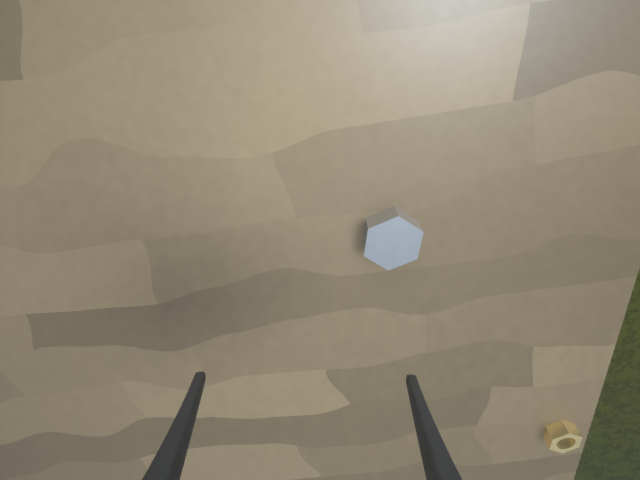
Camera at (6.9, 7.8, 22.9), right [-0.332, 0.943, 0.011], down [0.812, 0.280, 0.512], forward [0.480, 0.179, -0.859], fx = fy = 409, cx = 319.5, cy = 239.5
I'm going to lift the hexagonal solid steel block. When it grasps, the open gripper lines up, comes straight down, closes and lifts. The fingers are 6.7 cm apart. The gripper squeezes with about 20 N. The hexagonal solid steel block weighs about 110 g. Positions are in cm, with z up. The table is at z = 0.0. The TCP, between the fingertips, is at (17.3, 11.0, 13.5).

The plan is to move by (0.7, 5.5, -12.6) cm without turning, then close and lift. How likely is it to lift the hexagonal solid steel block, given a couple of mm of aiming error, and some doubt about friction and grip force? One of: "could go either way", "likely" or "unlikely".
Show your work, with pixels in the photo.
Open fingertips: (336, 242) and (441, 244)
Their height above the table: 0.9 cm
Way in: clear.
The fingers overlap it by 0.5 cm from their tips.
Width at the pads: 3.3 cm
Once gripped, the pads press on it head-on.
Weight: about 110 g
Center of mass: (391, 238), 0.2 cm horizontally from the middle of where it's gripped
The pads can hold that.
Answer: likely
